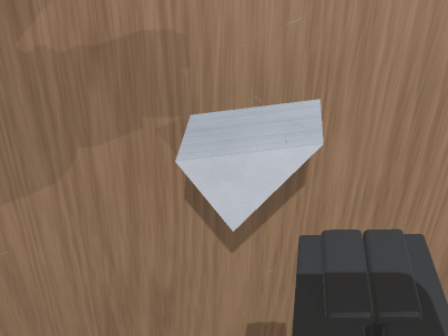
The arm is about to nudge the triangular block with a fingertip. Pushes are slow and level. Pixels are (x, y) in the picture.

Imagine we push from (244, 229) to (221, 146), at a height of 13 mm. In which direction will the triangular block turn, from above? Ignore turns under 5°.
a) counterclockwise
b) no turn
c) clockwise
c
